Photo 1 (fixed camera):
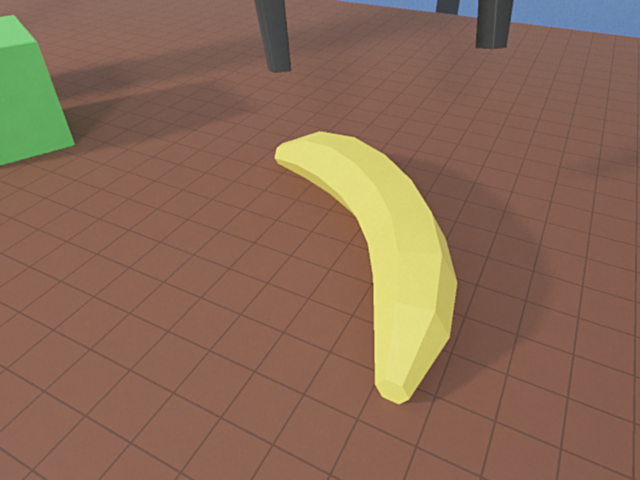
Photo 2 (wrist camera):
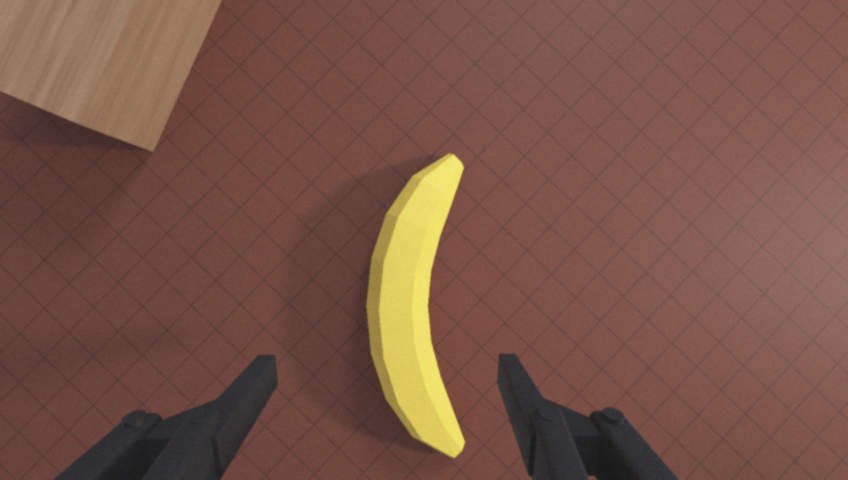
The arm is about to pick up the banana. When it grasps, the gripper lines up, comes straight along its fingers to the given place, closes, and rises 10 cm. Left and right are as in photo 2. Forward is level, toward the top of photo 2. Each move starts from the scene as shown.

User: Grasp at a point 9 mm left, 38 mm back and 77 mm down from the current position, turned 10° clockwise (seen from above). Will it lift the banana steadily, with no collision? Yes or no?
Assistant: No

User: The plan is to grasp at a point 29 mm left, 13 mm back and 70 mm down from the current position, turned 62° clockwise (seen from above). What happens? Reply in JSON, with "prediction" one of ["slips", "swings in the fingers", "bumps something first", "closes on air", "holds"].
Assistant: {"prediction": "bumps something first"}

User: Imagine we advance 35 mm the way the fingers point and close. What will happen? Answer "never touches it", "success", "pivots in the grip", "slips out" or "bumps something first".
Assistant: never touches it

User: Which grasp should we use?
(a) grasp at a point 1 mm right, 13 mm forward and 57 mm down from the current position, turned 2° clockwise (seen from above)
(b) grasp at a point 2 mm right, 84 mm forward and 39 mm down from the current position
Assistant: (a)

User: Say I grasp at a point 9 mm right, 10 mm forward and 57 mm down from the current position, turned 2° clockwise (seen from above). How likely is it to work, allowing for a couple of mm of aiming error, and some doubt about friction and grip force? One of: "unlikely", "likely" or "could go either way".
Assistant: likely
